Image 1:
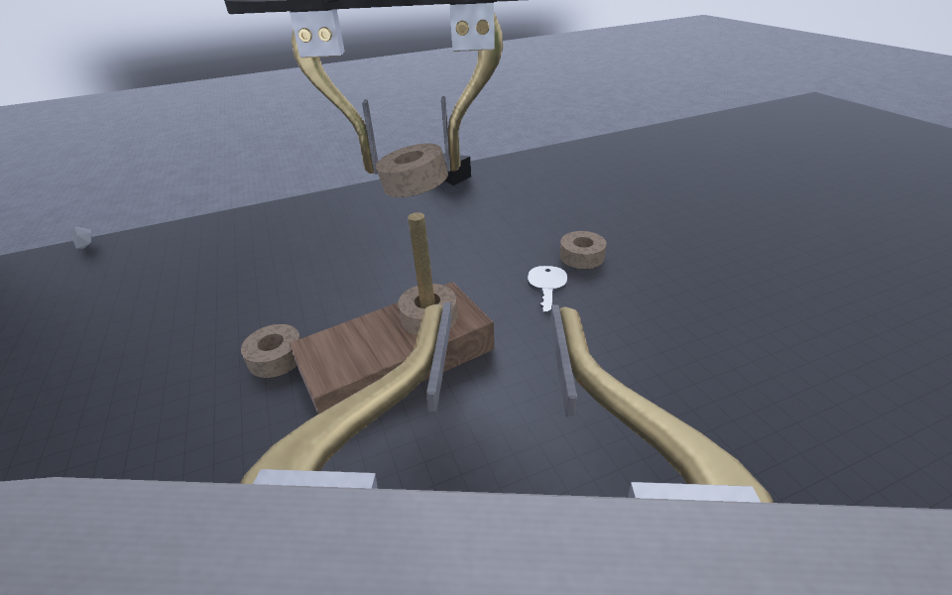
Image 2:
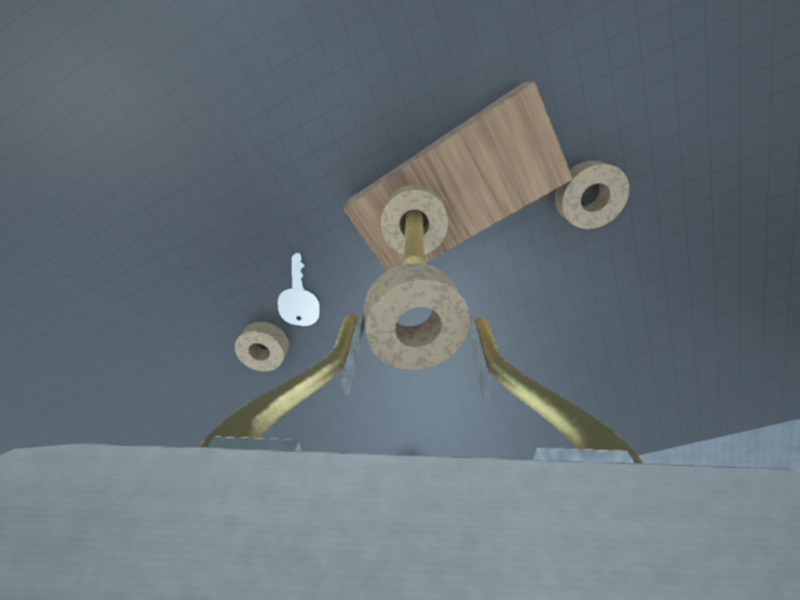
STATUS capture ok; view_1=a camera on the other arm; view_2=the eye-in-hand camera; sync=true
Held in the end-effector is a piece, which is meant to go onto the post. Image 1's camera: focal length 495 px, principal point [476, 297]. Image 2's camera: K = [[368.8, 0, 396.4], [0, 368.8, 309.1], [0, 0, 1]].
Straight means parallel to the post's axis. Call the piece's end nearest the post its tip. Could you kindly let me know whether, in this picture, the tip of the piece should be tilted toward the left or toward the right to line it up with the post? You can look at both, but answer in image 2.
The tip should be tilted toward the right.
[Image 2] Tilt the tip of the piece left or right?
Right
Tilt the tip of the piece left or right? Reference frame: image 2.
Right
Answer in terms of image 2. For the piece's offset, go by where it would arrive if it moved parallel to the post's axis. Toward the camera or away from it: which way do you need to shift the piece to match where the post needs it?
Toward
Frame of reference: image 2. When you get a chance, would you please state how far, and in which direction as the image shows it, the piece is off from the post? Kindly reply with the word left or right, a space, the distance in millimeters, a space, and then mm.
left 0.6 mm
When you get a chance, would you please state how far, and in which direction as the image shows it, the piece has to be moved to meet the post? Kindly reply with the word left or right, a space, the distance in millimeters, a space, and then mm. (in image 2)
right 0.6 mm
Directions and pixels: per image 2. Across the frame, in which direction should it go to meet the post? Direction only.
right
